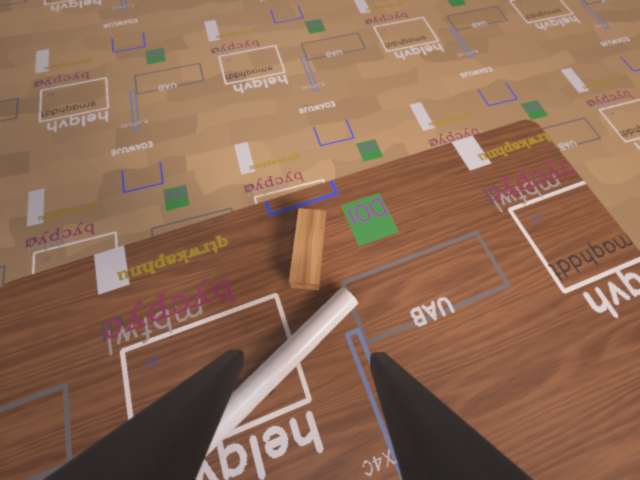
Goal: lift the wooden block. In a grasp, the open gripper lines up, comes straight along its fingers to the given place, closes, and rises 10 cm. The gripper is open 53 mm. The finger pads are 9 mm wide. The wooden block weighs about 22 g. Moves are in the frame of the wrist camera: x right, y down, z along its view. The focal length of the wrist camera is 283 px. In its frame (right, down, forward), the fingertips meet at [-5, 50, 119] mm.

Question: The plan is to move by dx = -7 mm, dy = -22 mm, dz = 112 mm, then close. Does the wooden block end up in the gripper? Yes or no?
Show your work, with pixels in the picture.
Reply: Open fingertips: [271, 273] and [336, 275]
Their height above the table: 15 mm
Way in: clear.
The fingers overlap it by 13 mm from their tips.
Width at the pads: 23 mm
Once gripped, the pads press on it head-on.
Weight: about 22 g
Center of mass: [308, 249]
The pads can hold that.
Answer: Yes
